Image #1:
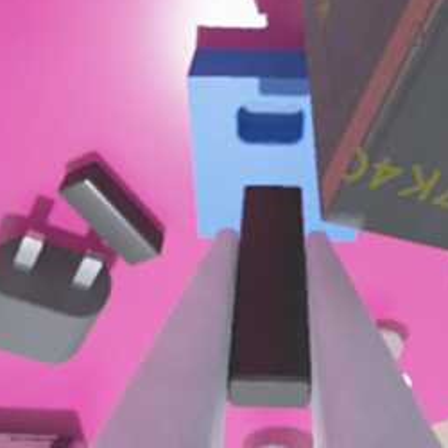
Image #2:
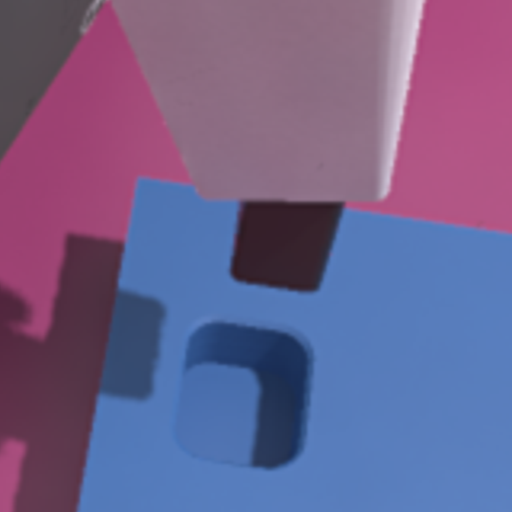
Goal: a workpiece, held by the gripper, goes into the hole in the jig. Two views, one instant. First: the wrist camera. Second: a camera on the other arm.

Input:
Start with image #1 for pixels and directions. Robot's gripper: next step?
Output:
It's lined up and straight, so guide it straight in.
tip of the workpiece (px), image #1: (272, 197)
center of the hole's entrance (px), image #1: (270, 125)
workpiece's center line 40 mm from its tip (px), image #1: (269, 371)
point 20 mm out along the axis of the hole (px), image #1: (269, 174)
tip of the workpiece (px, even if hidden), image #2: (280, 236)
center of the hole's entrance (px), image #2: (243, 390)
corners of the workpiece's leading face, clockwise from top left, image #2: (247, 181), (325, 193), (314, 293), (233, 280)
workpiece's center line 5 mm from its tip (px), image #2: (287, 205)
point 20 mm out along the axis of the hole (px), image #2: (269, 288)
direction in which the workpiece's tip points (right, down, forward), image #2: [-0.03, 0.49, 0.87]
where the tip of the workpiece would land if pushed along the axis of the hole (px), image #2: (242, 382)
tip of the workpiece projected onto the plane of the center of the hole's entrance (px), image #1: (274, 124)
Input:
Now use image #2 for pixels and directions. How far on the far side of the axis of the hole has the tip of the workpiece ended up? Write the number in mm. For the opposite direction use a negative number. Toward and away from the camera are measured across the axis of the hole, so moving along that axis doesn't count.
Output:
1.1
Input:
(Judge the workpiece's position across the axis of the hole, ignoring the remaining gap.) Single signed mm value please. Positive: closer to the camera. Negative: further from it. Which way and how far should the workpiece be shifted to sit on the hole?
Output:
1.1
